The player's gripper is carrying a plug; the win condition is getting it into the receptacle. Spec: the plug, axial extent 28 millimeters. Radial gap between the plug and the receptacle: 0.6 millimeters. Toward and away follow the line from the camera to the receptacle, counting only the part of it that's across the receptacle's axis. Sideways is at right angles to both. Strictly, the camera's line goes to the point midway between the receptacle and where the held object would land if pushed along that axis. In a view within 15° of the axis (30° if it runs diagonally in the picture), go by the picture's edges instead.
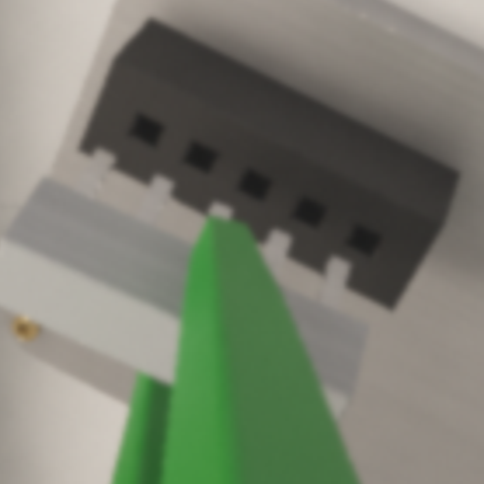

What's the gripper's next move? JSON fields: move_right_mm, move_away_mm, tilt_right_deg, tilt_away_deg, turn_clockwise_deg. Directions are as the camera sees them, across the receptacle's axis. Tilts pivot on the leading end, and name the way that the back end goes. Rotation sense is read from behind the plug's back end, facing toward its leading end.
{"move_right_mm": 2.1, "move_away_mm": 0.8, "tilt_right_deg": -4, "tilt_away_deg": -1, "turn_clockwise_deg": 0}
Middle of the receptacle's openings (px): (254, 187)
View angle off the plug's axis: 34.9°
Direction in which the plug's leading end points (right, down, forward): [0.24, -0.51, 0.83]

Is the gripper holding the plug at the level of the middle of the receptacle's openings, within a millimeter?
No
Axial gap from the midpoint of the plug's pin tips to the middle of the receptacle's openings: 10.6 mm
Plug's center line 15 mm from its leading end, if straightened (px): (183, 274)
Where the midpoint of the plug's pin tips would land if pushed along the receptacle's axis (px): (243, 175)
